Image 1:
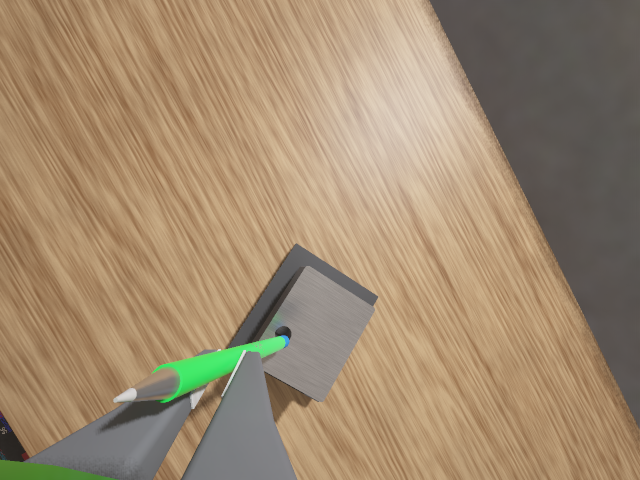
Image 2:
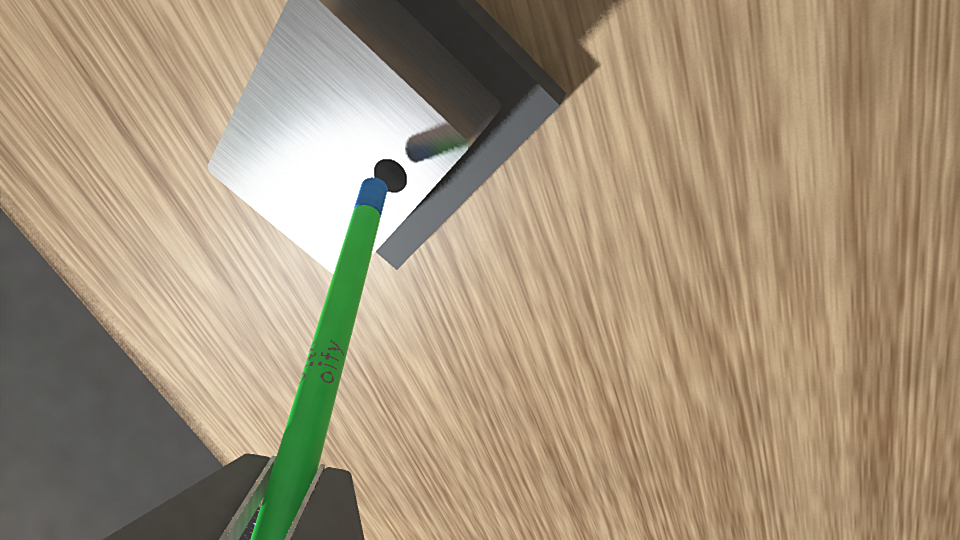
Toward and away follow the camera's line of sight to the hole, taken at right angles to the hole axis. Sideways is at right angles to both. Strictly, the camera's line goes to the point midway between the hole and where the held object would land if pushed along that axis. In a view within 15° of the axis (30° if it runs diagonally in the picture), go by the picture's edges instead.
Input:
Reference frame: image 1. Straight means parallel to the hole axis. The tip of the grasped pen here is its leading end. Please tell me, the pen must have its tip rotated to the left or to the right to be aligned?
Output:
To the left.
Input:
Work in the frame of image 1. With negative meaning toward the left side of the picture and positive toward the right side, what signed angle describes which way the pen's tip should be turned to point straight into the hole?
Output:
-15°
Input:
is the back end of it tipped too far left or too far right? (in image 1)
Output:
left
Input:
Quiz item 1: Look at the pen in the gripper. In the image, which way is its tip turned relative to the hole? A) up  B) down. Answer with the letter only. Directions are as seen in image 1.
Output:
B
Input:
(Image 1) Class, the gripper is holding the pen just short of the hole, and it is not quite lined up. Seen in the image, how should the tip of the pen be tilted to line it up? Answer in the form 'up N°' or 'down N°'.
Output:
up 11°
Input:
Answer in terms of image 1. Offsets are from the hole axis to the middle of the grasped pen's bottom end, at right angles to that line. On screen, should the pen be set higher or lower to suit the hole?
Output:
higher
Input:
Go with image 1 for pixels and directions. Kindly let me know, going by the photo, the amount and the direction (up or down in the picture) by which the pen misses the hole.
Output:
Down, 1.8 mm
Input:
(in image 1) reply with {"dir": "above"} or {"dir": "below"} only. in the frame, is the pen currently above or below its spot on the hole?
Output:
{"dir": "below"}
